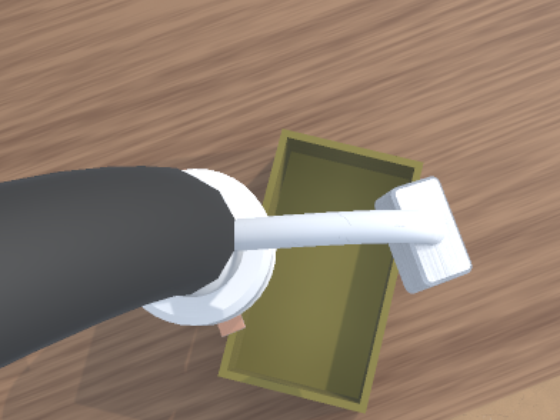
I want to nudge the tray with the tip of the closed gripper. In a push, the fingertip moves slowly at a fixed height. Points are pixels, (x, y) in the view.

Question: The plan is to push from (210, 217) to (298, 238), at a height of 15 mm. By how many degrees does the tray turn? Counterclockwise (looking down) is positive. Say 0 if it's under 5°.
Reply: -12

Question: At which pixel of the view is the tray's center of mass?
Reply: (323, 270)
